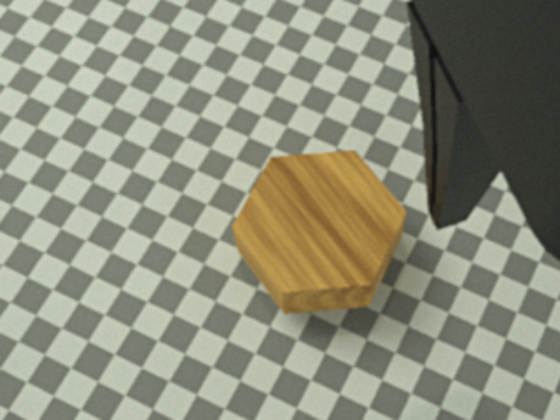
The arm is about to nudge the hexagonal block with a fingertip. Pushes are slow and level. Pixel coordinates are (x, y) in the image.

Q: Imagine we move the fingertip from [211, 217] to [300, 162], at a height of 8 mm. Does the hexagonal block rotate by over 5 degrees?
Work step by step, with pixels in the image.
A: In the image, it goes mostly right.
The center of mass is at [319, 231].
The push's line passes above the center of mass.
Pushing right, above the center of mass, turns it clockwise.
Answer: Yes
